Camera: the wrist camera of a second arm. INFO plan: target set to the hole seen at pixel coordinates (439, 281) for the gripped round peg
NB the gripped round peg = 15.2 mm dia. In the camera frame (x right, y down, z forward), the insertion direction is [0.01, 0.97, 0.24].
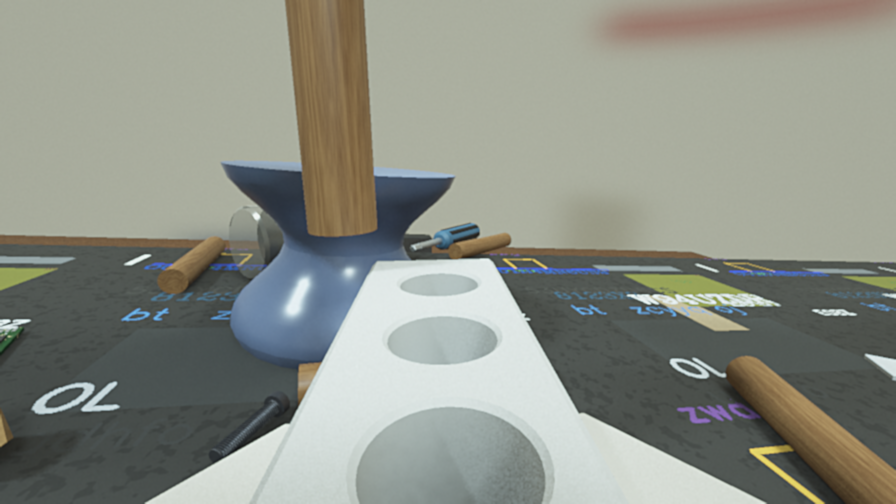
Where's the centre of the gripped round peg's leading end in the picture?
(343, 229)

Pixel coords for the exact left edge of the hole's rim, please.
(400, 284)

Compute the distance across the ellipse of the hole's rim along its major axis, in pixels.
78

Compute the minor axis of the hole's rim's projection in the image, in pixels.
25

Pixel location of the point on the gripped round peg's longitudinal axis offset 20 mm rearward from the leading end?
(336, 137)

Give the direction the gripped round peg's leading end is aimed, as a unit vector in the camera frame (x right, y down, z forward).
[0.01, 0.97, 0.24]

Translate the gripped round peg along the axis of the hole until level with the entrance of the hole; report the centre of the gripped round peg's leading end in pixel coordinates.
(346, 265)

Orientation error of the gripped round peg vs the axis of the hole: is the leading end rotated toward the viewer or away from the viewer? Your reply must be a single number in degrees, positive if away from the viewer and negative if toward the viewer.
0

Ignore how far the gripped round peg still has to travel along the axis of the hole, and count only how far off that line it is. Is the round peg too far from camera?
Yes

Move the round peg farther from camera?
No
